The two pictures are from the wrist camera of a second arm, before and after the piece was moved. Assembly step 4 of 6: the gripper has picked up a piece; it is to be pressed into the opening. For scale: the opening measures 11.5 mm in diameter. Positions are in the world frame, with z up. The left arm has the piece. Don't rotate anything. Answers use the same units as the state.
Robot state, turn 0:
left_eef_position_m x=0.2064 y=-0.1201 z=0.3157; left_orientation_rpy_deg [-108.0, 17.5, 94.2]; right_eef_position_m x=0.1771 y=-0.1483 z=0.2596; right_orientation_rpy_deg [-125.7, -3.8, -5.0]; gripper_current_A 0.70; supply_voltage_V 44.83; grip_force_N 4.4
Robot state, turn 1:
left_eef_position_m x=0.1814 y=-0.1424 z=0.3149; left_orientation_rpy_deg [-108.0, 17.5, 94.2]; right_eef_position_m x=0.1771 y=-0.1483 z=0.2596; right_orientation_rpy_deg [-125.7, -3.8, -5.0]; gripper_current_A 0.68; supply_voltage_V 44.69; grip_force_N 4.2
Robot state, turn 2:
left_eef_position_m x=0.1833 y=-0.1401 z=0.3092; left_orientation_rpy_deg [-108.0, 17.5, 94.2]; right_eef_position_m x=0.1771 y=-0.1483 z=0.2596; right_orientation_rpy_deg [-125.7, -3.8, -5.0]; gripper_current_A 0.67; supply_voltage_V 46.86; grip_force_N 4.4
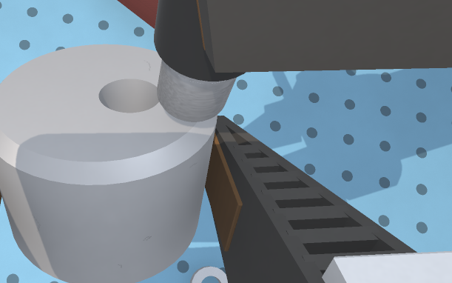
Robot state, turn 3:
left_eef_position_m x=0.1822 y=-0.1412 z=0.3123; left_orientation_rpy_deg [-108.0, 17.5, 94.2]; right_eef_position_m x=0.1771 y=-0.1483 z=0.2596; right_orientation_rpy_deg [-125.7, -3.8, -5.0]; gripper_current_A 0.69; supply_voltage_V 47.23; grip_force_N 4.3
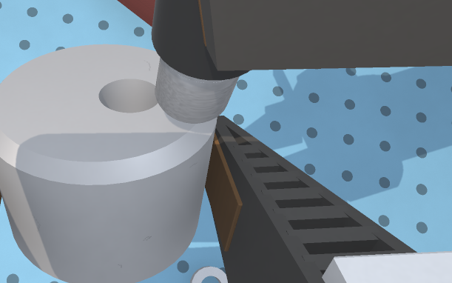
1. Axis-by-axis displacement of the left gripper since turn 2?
x=-0.0011 y=-0.0011 z=0.0031
